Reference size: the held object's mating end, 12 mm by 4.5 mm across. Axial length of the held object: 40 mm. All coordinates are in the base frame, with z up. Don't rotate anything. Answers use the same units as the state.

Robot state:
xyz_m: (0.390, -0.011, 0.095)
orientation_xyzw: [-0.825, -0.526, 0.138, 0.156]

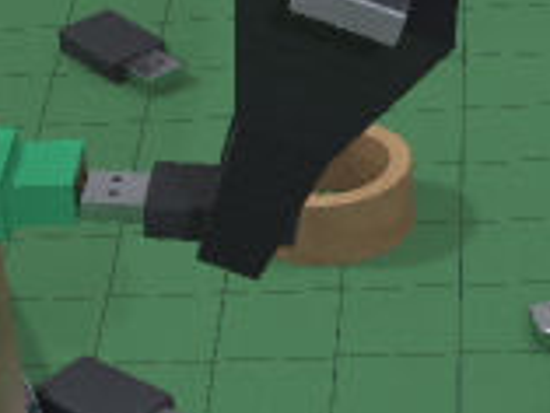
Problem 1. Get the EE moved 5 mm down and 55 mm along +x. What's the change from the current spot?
(0.055, 0.000, -0.005)
